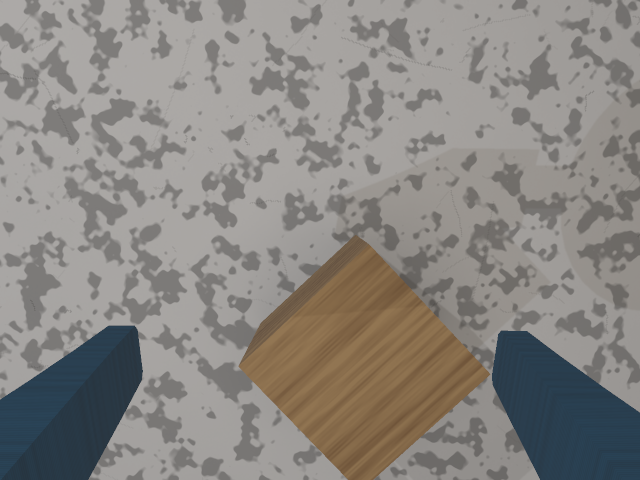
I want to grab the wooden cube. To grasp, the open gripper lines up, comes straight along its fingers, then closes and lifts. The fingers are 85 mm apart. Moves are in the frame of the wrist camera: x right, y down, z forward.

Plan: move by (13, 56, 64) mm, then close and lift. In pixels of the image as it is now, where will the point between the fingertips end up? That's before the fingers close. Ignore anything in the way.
(353, 460)

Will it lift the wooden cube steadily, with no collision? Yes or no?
No

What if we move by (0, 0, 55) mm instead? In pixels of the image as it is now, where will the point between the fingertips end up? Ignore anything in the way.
(318, 315)

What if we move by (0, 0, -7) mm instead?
(317, 360)
